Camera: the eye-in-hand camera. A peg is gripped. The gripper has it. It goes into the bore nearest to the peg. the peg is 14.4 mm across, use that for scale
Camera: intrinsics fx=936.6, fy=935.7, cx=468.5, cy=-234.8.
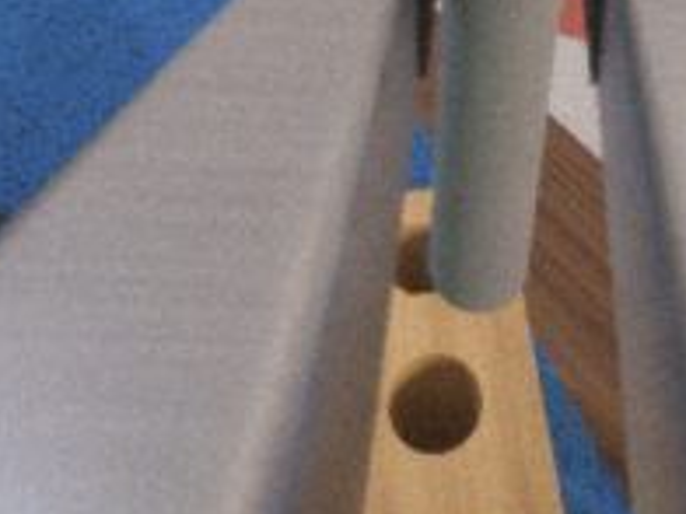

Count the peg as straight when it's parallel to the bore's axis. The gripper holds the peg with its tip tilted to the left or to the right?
The tip is tilted to the left.

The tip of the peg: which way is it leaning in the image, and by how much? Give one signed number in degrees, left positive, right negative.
3°

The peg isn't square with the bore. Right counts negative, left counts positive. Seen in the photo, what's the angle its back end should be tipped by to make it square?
3°

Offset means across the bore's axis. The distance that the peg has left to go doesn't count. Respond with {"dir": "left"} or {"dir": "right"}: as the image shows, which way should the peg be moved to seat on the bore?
{"dir": "left"}

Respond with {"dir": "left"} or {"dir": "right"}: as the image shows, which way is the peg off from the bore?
{"dir": "right"}
